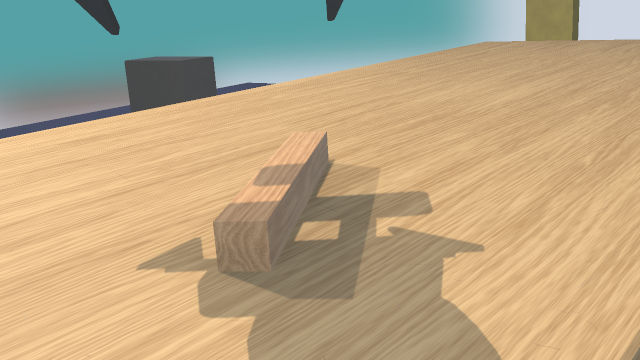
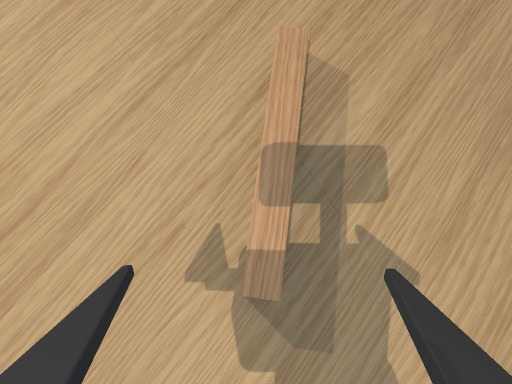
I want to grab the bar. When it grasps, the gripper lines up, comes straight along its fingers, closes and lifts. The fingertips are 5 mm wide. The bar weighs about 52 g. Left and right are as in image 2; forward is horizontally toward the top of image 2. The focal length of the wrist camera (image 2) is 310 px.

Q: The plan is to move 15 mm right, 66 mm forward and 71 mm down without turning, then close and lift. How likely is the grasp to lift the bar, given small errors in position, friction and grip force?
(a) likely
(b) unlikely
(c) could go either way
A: b

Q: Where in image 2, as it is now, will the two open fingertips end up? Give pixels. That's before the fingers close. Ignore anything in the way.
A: (215, 159) and (350, 160)

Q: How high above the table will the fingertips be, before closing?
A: 27 mm
